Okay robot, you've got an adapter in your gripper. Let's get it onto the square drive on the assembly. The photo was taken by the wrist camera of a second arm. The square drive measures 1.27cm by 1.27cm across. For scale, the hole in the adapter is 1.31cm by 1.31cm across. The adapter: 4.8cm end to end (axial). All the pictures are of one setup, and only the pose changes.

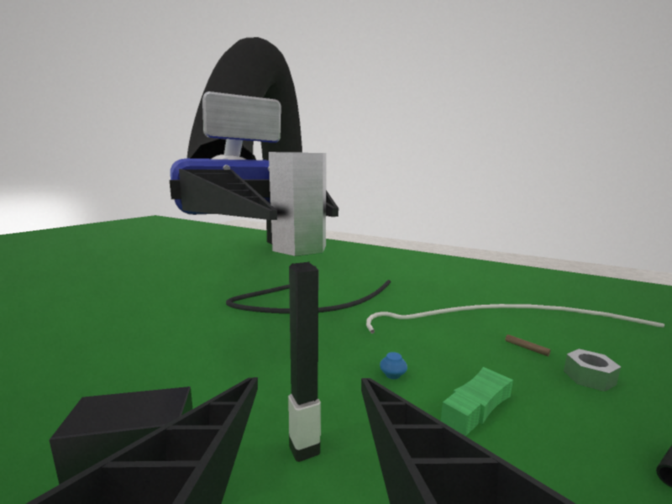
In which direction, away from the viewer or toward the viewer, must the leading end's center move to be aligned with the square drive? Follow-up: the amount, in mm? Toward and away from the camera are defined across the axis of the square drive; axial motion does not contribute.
1.0 mm away
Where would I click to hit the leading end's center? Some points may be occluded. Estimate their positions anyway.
(300, 248)

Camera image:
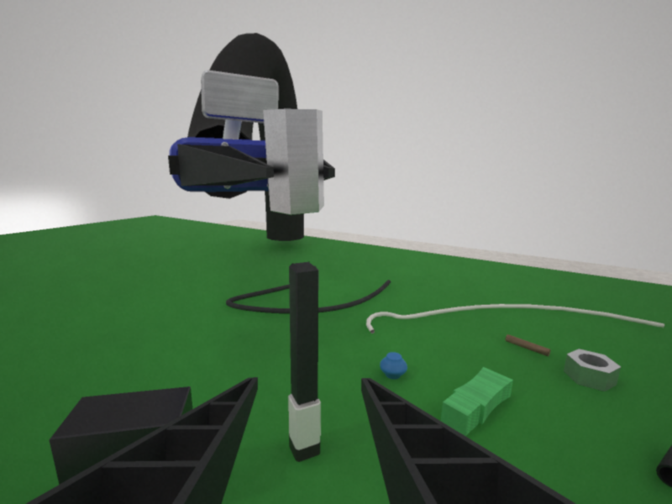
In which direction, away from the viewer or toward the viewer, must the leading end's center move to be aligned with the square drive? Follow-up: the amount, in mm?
7.1 mm toward
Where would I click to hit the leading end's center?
(298, 208)

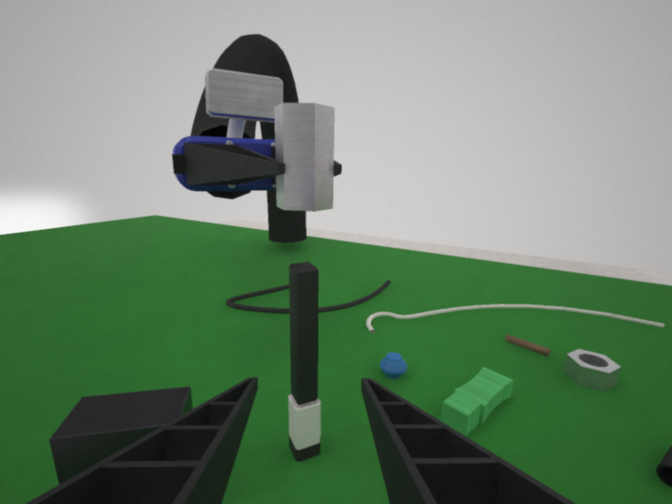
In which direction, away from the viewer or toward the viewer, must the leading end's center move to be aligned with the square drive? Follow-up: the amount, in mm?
1.3 mm toward
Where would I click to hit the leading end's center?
(304, 207)

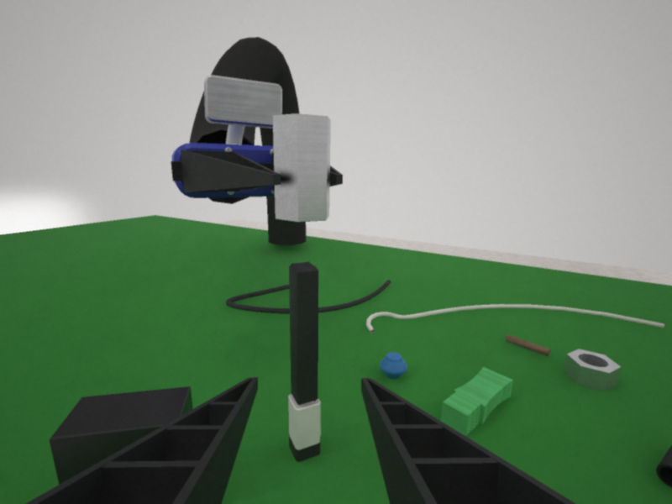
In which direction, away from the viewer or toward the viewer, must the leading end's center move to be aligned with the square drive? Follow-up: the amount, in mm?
0.0 mm
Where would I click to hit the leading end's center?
(303, 217)

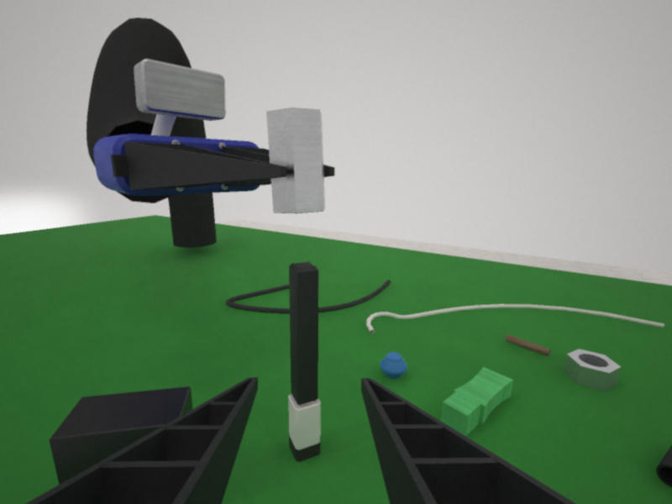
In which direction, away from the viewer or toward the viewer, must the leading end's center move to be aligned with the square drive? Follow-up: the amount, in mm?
4.6 mm toward
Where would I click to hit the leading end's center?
(300, 210)

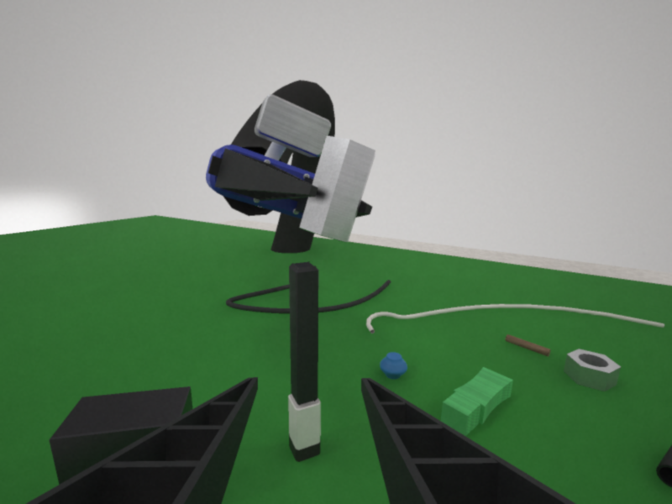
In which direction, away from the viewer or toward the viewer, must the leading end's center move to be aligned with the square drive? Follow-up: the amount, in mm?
4.0 mm toward
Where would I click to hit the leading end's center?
(324, 234)
